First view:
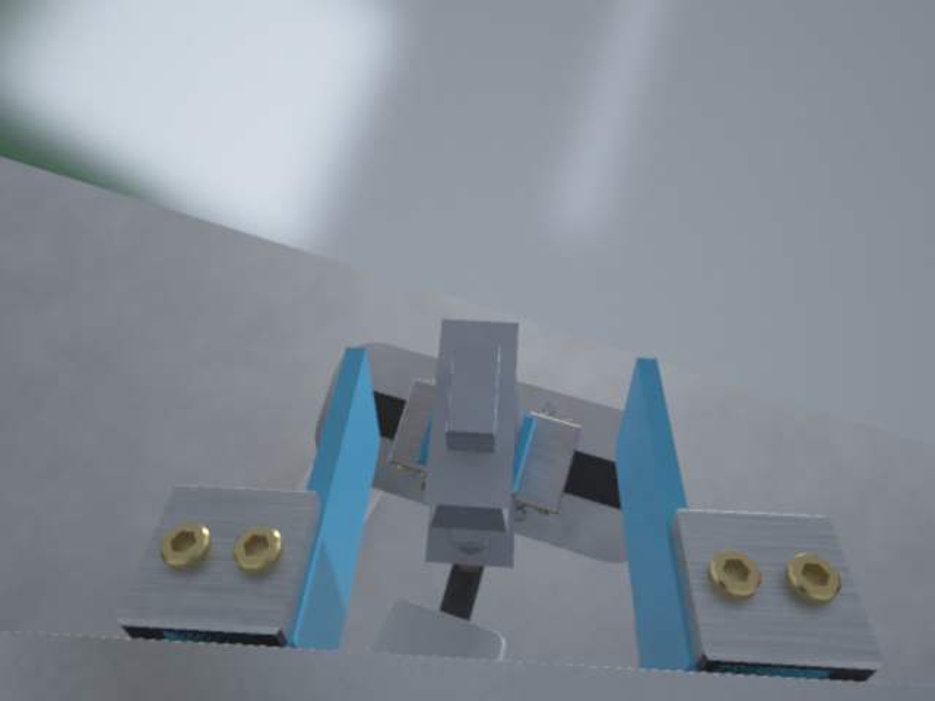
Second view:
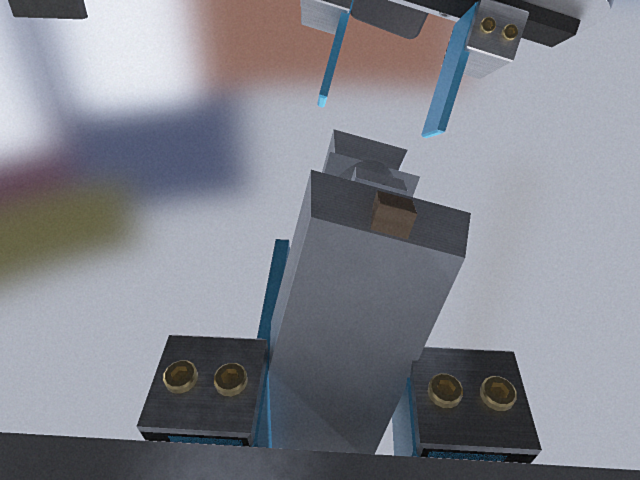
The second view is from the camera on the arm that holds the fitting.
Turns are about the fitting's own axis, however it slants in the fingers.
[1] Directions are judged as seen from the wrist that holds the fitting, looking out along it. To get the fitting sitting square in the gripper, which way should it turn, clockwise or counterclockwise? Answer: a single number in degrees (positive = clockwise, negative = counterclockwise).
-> -14
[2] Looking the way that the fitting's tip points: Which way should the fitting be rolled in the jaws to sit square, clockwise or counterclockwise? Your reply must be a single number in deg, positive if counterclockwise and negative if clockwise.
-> 14
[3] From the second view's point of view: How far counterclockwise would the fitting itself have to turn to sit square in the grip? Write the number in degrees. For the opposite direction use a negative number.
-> 14
